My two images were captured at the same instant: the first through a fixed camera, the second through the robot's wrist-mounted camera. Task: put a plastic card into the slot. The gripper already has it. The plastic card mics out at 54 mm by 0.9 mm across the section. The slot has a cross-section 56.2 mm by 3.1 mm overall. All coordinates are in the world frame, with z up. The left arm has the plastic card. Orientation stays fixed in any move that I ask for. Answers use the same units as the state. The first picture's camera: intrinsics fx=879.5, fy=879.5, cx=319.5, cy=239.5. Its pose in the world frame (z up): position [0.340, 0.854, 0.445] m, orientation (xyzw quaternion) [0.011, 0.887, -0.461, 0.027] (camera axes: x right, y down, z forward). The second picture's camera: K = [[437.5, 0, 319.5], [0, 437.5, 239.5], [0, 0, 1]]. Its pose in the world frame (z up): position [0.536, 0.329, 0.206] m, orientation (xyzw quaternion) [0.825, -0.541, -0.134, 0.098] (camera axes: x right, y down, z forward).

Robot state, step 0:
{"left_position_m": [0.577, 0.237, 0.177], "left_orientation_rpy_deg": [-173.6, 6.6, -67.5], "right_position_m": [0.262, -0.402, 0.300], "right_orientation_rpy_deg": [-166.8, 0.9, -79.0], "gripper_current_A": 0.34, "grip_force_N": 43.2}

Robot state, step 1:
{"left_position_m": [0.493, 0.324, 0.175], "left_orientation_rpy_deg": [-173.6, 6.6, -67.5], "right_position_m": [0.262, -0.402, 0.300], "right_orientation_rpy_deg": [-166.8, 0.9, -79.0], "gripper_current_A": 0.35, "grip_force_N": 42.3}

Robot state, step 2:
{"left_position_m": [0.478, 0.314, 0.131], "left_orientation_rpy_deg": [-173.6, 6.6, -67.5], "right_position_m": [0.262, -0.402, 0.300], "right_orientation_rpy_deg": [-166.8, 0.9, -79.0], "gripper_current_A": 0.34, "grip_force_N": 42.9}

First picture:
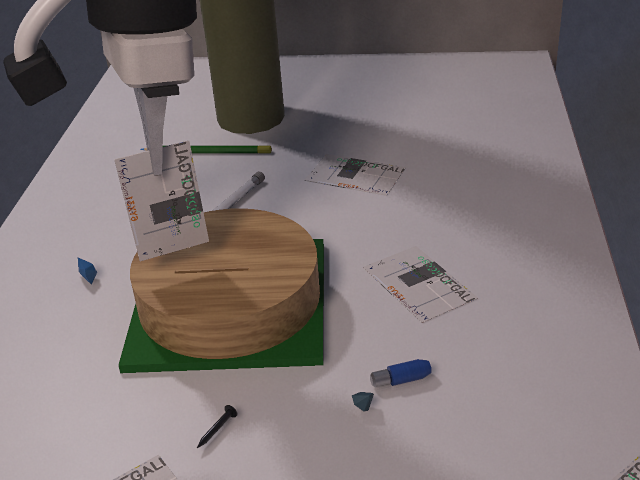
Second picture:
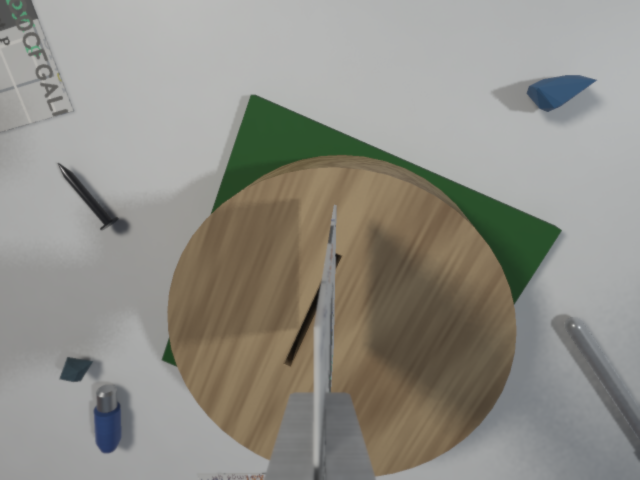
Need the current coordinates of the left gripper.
[0.478, 0.314, 0.131]
